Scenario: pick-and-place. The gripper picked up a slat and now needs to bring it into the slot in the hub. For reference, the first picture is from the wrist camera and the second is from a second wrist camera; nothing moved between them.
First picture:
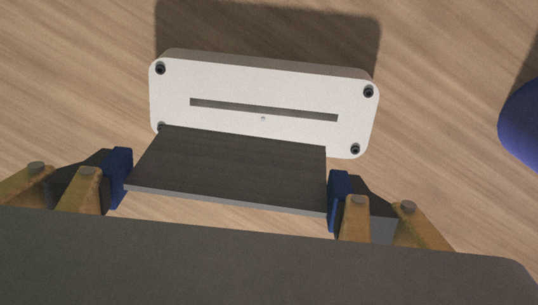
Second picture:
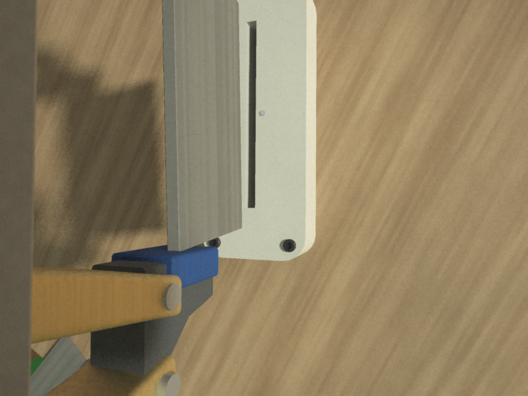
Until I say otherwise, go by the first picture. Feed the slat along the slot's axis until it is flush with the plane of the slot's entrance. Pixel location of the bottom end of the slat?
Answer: [248, 116]
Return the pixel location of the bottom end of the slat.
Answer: [244, 137]
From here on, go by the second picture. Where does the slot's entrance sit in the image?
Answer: [250, 114]
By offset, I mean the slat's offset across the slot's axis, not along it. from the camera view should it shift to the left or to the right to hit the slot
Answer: to the left
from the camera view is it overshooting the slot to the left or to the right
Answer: to the right
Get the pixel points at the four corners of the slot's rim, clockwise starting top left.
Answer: [246, 22], [256, 20], [255, 208], [244, 208]
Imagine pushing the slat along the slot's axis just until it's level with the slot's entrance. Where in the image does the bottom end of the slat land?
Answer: [260, 131]
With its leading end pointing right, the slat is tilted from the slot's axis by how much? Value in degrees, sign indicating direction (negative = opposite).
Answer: -5
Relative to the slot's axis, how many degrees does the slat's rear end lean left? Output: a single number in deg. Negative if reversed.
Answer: -5
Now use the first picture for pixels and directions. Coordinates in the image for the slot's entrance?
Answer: [263, 109]
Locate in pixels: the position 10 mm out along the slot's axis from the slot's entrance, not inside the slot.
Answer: [262, 118]
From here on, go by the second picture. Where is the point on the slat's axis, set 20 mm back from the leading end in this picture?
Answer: [211, 103]
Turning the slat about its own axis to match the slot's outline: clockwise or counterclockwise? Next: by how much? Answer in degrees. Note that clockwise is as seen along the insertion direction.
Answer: 0 deg
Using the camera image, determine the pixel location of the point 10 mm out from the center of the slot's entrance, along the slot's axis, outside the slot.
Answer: [240, 107]
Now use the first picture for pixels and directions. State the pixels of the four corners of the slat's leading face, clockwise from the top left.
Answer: [164, 123], [325, 145], [324, 151], [164, 129]
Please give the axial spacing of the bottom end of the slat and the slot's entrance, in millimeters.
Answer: 22.6
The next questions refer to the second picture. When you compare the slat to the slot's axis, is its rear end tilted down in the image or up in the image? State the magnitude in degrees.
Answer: 4 deg down
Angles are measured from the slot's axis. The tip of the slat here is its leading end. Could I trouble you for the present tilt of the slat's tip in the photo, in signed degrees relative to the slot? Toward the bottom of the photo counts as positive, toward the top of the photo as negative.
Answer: -4°
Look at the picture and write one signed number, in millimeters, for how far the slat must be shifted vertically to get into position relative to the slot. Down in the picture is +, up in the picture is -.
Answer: -6.7 mm
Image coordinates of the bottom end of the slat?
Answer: [236, 117]
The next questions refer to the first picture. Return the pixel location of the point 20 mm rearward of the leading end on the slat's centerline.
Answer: [235, 164]
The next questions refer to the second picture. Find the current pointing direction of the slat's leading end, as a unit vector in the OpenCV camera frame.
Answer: [0.24, -0.04, 0.97]
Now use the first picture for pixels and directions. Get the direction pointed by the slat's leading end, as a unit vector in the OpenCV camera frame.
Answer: [0.11, -0.53, 0.84]
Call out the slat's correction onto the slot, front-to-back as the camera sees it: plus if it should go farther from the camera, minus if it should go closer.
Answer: -4.4 mm
